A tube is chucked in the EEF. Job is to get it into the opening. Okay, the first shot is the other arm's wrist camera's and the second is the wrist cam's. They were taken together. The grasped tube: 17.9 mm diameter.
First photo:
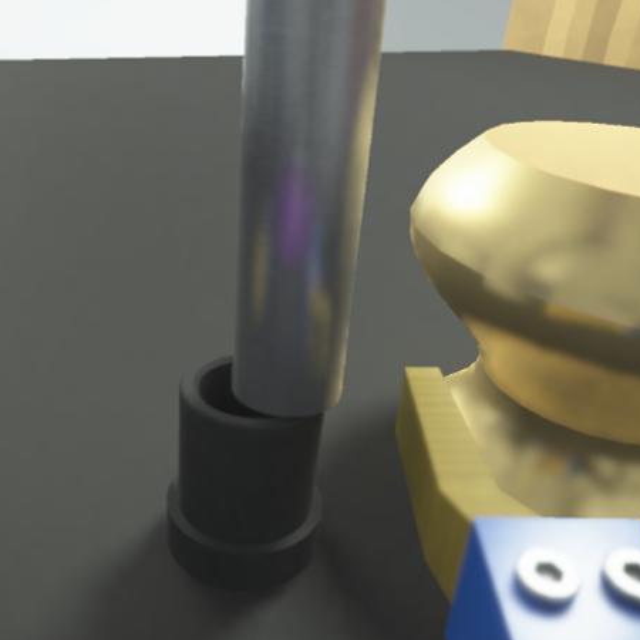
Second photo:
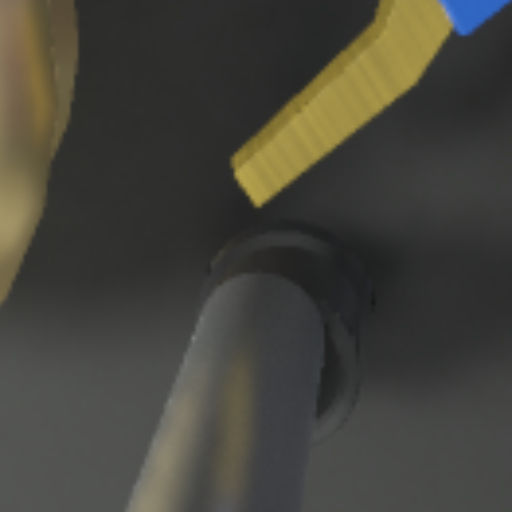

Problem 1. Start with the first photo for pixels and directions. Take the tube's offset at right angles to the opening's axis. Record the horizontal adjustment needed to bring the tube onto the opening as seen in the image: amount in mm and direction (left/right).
5.5 mm left
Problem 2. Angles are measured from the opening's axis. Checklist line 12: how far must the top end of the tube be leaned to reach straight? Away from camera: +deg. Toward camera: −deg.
-2°
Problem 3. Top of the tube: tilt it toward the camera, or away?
Toward
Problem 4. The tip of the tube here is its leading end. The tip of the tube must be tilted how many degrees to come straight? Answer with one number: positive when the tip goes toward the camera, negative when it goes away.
-2°
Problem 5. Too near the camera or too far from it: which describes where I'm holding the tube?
Too near the camera.
